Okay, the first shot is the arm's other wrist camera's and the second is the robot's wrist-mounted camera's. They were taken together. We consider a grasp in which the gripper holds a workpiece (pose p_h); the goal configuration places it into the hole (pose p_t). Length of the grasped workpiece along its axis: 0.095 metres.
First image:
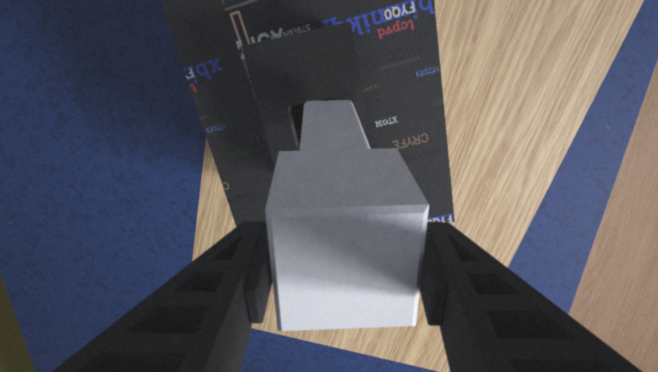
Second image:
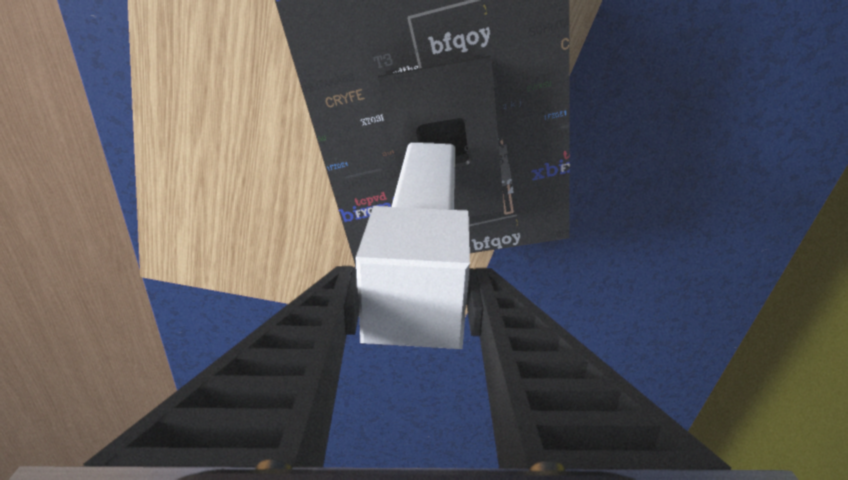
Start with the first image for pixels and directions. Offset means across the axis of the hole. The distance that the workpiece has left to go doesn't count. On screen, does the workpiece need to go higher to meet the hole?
No
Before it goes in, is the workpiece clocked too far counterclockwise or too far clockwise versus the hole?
clockwise
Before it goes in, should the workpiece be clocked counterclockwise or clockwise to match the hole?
counterclockwise
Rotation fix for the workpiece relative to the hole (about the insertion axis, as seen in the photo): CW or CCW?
CCW
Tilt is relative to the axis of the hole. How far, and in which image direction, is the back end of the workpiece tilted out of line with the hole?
6° to the right
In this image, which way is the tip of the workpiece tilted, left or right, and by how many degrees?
Left, 6 degrees
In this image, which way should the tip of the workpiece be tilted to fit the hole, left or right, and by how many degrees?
Right, 6 degrees
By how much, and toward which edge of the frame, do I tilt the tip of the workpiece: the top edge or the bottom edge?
3° toward the bottom edge
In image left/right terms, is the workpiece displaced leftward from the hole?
No
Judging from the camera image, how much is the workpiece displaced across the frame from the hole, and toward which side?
6.2 mm toward the right
